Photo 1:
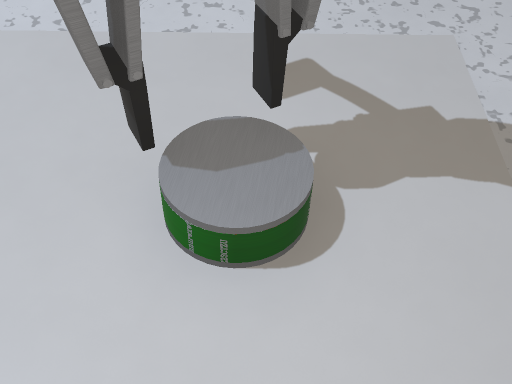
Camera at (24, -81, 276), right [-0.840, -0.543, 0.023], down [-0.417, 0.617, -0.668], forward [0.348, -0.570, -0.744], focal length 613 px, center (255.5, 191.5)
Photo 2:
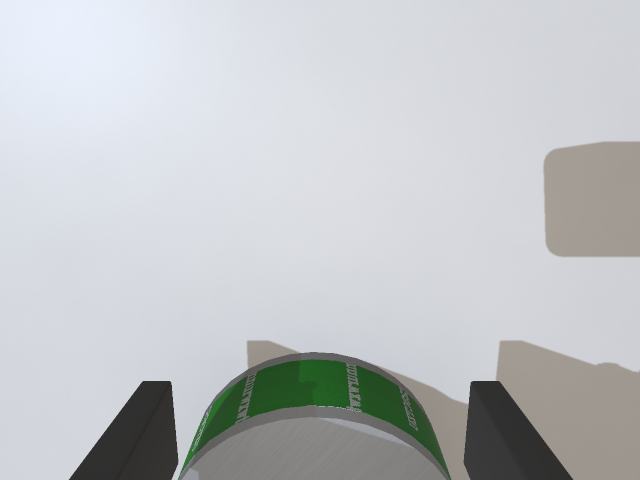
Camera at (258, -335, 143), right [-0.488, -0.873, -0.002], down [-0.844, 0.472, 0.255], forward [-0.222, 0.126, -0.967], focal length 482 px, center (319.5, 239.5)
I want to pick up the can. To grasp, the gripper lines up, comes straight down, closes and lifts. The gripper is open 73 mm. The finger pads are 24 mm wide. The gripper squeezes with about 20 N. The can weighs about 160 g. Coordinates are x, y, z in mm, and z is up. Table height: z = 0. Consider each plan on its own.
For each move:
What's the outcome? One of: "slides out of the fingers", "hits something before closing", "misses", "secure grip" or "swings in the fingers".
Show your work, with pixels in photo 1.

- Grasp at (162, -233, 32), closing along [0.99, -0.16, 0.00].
Open fingertips: (133, 179) and (230, 254)
Their height above the table: 32 mm
Way in: clear.
The fingers overlap it by 3 mm from their tips.
They meet a corner or a slope.
That's too steep for friction to hold.
Answer: slides out of the fingers

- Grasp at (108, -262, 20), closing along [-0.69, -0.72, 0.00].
Open fingertips: (229, 251) and (362, 227)
Their height above the table: 20 mm
Way in: a finger hits the can at (224, 216).
Answer: hits something before closing
